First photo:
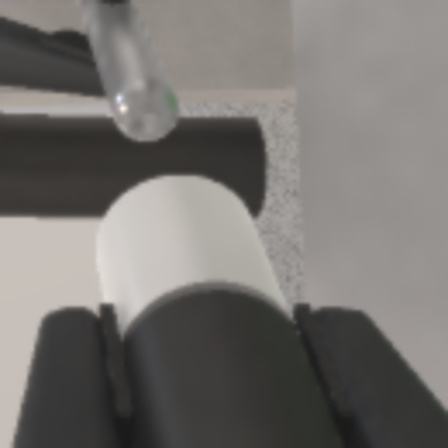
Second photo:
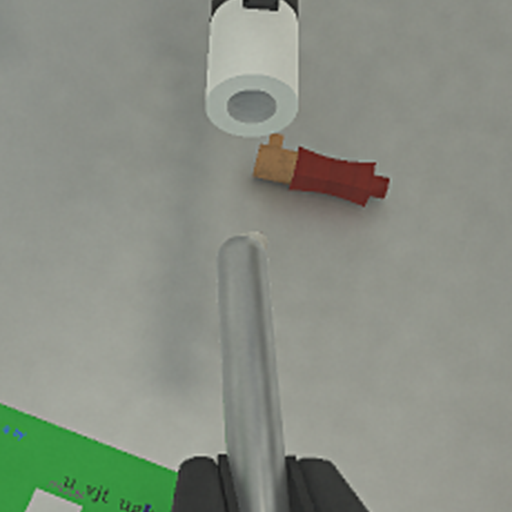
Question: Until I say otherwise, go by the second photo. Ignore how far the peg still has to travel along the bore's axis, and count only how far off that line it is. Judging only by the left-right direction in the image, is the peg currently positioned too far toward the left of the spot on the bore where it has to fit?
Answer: Yes
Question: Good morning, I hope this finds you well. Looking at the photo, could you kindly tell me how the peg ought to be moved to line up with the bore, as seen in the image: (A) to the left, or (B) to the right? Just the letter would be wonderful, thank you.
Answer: B
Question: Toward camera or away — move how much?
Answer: 1 mm toward the camera.
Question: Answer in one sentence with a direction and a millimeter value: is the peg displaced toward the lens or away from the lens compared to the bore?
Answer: It is displaced 1 mm away from the lens.
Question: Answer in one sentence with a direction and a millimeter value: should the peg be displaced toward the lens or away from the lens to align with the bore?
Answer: It should be displaced 1 mm toward the lens.
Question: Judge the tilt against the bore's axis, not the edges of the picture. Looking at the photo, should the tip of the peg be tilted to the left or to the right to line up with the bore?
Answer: To the right.
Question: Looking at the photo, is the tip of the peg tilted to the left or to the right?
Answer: To the left.
